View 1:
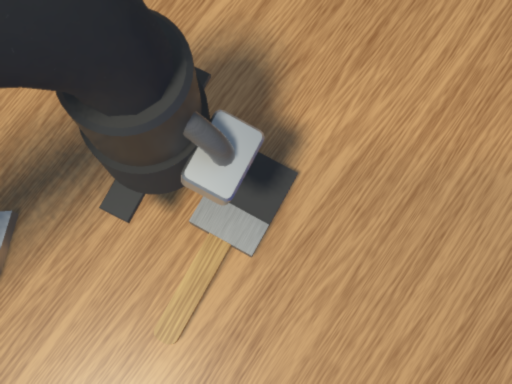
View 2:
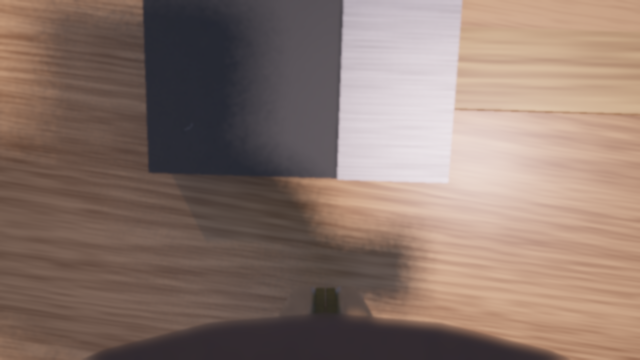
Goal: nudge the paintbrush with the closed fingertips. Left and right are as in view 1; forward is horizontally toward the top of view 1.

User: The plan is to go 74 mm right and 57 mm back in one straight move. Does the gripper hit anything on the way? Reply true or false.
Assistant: true
